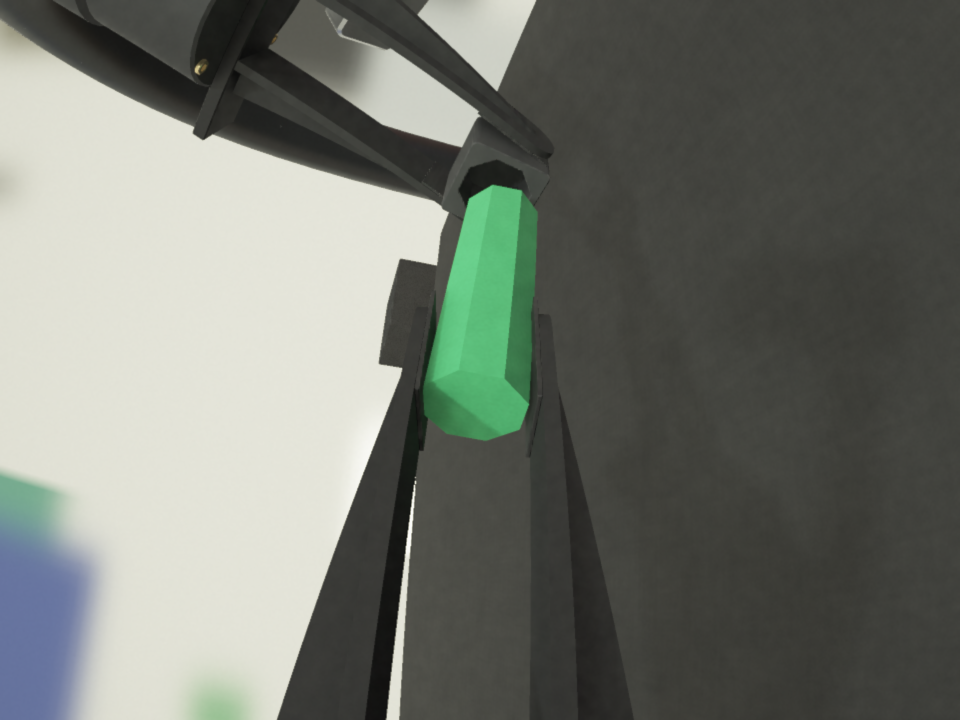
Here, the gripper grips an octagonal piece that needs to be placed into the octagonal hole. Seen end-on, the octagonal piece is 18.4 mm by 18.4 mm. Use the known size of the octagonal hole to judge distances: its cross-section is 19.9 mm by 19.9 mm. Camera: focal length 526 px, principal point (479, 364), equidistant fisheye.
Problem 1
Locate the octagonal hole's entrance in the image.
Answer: (494, 192)

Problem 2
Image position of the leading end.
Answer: (500, 217)

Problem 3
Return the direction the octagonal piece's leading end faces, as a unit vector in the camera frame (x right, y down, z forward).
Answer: [0.10, -0.72, 0.68]

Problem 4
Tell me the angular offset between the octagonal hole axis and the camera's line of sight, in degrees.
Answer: 27°

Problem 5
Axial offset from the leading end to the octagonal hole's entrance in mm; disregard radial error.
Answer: 16.6 mm

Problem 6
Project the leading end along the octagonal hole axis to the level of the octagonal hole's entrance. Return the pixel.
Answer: (502, 189)

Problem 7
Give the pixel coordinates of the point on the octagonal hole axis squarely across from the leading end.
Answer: (492, 220)

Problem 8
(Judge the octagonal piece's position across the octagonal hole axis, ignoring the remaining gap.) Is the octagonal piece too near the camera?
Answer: Yes

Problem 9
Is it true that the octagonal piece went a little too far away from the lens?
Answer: No

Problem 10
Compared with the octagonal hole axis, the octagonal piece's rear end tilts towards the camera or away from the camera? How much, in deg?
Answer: Away, 1°

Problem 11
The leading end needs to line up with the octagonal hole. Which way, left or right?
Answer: Left

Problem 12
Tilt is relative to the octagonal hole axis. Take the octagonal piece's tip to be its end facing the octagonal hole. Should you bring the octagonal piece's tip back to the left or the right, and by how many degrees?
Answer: The left, 3°

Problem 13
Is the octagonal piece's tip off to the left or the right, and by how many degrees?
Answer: The right, 3°
